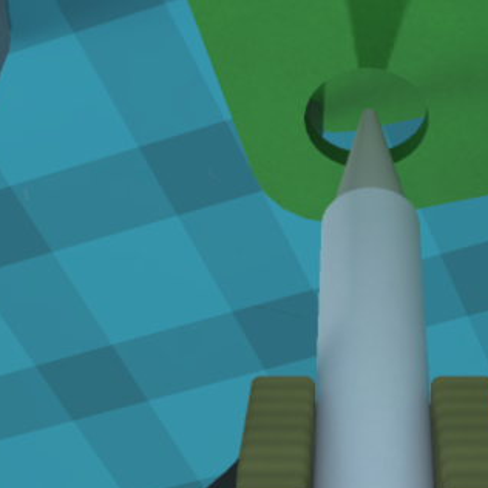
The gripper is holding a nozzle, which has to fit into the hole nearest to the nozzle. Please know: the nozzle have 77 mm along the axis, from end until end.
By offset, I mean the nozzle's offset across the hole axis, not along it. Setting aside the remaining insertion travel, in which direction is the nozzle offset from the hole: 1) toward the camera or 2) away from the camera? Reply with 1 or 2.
1
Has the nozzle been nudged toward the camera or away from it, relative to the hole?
Toward it
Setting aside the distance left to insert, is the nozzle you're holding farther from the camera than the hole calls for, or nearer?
Nearer
